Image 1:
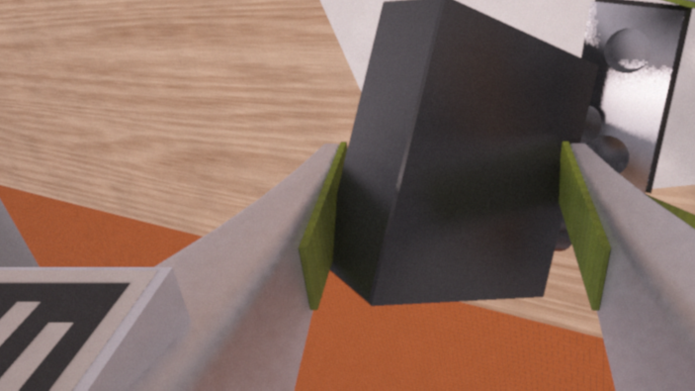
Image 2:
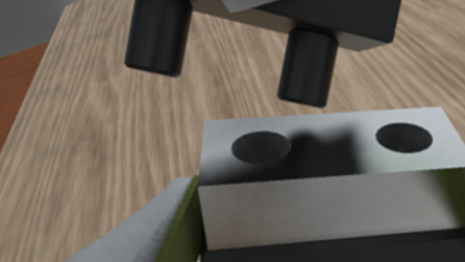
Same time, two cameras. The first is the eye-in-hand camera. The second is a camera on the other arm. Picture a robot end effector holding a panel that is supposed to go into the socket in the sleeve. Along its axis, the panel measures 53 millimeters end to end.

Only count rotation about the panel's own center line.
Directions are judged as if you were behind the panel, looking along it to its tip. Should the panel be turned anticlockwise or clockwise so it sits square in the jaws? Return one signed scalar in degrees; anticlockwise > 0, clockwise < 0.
21
